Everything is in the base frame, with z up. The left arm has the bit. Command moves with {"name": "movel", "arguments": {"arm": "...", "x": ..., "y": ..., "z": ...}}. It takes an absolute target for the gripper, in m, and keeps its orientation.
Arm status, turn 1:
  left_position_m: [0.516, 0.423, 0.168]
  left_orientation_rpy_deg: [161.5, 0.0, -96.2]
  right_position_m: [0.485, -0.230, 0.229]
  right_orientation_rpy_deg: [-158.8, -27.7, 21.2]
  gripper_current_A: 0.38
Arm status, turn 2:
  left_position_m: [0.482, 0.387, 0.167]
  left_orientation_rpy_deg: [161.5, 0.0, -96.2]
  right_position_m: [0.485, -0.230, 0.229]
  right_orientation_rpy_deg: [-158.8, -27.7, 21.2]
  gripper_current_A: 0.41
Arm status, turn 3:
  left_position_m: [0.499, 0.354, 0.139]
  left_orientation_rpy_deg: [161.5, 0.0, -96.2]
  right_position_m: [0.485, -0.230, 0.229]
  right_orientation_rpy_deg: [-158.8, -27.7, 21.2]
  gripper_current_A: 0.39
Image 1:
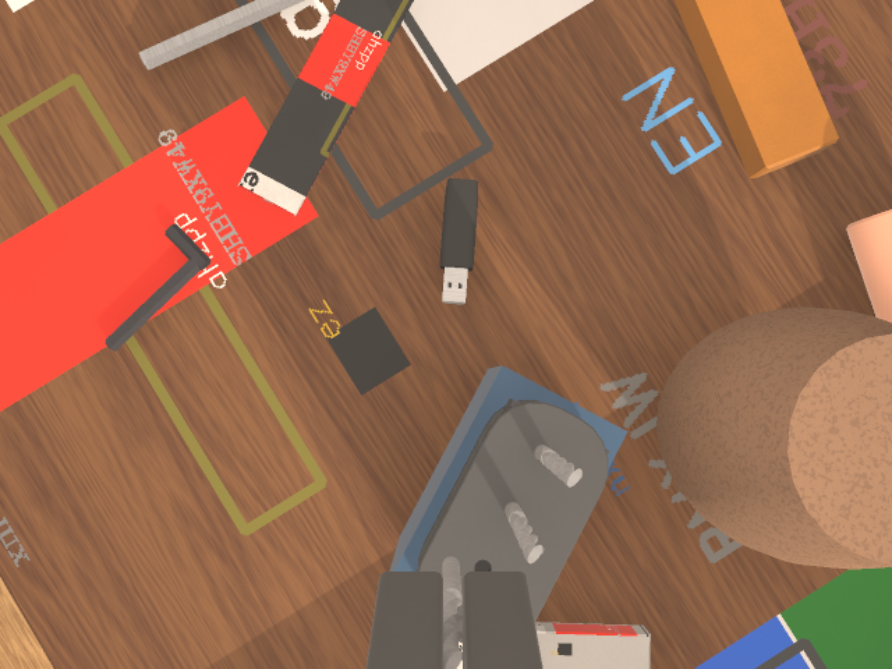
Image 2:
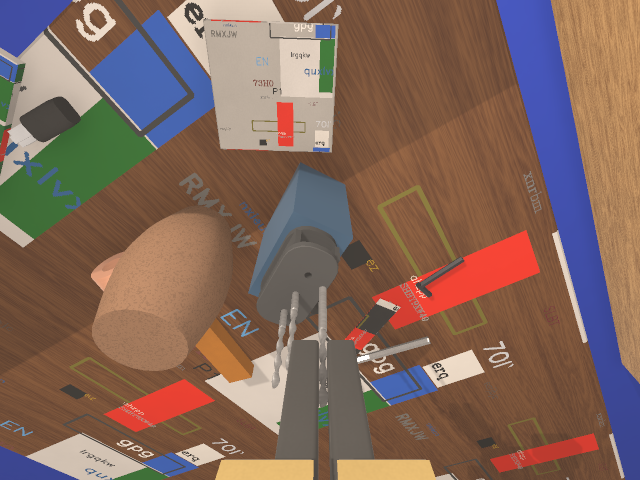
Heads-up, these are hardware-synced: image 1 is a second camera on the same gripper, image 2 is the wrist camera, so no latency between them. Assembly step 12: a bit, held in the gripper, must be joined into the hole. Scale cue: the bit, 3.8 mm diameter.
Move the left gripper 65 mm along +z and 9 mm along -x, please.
{"name": "movel", "arguments": {"arm": "left", "x": 0.490, "y": 0.354, "z": 0.204}}
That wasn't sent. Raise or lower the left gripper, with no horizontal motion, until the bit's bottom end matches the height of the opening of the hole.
{"name": "movel", "arguments": {"arm": "left", "x": 0.499, "y": 0.354, "z": 0.132}}
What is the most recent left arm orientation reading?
[161.5, 0.0, -96.2]
